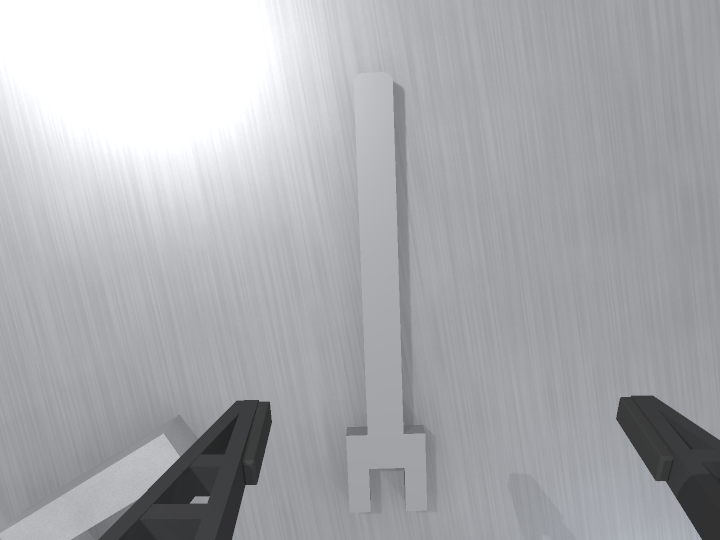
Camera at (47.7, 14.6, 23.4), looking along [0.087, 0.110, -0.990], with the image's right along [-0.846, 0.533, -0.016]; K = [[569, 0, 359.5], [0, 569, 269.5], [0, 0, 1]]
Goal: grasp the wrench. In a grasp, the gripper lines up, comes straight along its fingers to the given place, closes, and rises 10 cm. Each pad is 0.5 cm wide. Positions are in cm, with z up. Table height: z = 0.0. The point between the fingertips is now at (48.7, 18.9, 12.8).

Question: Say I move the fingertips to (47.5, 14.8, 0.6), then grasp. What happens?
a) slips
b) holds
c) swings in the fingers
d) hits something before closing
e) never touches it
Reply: b

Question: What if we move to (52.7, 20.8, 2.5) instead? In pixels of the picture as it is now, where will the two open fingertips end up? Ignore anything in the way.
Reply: (256, 399) and (431, 397)

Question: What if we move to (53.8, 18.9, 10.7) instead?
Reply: (112, 482) and (391, 480)

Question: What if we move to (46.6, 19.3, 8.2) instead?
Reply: (374, 318) and (621, 315)
